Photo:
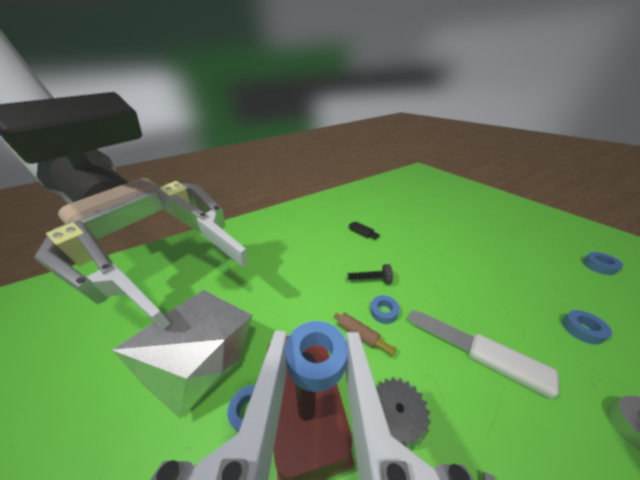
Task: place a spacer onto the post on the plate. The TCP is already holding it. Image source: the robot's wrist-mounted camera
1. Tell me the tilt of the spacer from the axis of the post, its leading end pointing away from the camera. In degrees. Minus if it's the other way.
-3
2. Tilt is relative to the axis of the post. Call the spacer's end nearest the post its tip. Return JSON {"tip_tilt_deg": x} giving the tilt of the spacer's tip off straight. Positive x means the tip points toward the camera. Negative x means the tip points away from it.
{"tip_tilt_deg": 3}
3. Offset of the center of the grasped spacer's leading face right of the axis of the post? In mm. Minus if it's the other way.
+5.7
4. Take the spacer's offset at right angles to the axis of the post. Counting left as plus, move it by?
5.7 mm
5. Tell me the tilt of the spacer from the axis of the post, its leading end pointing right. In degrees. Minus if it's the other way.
0
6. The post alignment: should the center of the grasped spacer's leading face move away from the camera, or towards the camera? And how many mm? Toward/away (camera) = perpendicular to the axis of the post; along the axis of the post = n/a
Away, 0.5 mm
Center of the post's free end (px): [304, 363]
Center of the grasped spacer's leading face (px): [316, 359]
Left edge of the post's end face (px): [293, 363]
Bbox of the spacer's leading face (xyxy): [286, 334, 345, 391]
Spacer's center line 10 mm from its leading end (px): [316, 348]
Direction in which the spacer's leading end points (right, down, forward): [-0.02, 0.84, 0.54]
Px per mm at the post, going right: 2.0
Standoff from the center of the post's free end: 4.1 mm
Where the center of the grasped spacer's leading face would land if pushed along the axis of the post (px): [316, 364]
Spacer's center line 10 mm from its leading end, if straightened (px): [316, 349]
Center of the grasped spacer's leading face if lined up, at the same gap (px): [304, 359]
